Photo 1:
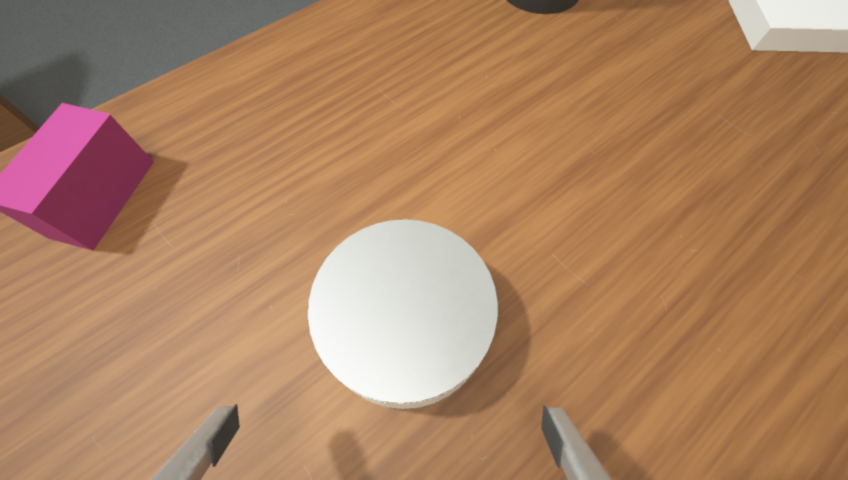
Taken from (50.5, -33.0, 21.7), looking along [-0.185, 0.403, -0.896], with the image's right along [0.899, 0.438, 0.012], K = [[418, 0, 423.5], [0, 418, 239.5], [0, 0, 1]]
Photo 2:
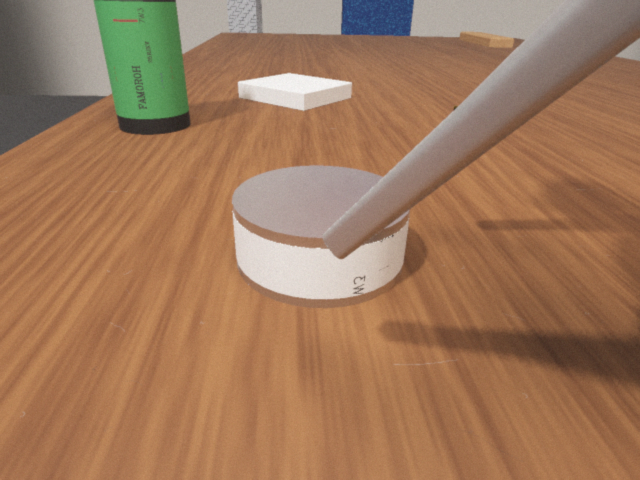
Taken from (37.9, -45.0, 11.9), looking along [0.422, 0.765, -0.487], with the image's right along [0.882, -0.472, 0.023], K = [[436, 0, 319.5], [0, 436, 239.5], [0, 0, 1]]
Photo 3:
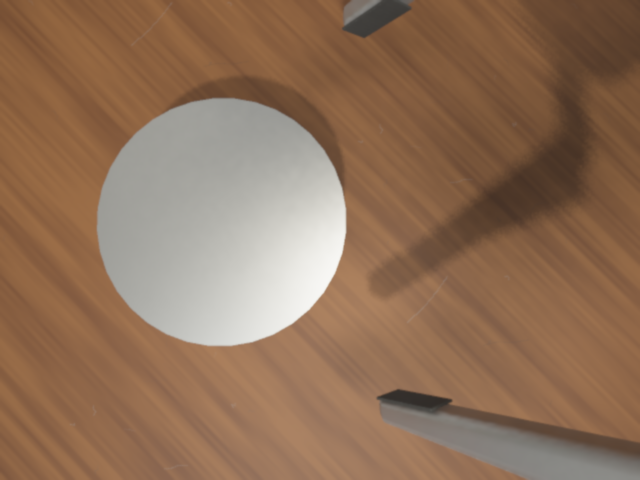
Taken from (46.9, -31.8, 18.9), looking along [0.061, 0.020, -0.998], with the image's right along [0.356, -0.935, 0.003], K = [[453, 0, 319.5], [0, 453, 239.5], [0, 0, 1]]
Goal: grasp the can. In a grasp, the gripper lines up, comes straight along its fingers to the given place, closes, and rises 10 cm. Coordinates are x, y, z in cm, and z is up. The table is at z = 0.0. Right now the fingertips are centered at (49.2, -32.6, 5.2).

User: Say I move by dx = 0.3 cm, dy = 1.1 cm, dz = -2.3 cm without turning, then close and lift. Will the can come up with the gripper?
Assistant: No
